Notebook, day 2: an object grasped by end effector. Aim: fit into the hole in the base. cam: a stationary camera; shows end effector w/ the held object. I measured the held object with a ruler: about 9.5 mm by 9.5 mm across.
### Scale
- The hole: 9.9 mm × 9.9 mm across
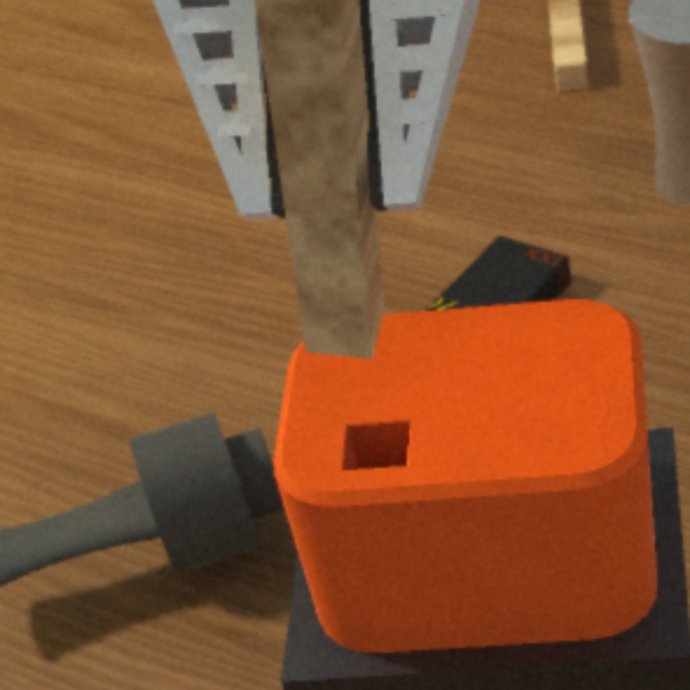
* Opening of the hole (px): (376, 444)
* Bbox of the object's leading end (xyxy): [311, 310, 379, 358]
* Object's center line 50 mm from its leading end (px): (312, 38)
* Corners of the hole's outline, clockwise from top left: (347, 424), (410, 420), (406, 464), (342, 469)
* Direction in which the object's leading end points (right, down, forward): [-0.01, 0.58, 0.81]
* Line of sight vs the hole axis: 48°
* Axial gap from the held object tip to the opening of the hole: 25 mm
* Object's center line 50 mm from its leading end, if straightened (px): (268, 10)
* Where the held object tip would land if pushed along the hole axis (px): (375, 458)
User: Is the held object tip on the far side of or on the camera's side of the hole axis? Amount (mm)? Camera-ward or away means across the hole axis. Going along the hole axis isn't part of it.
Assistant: Camera's side, 3 mm
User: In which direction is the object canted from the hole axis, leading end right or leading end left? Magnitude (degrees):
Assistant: Left, 5°
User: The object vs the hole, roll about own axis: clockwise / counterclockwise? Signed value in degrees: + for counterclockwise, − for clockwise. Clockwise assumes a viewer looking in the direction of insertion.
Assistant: -7
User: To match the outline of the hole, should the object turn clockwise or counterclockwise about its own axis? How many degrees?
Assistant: Counterclockwise, 7°
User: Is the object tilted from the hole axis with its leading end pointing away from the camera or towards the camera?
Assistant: Away
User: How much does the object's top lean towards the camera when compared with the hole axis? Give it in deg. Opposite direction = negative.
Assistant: 8
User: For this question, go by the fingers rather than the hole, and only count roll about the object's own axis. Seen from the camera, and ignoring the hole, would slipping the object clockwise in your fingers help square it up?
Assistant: No
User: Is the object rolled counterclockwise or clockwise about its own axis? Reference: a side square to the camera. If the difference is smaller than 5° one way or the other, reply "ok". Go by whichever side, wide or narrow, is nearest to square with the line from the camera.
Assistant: Clockwise
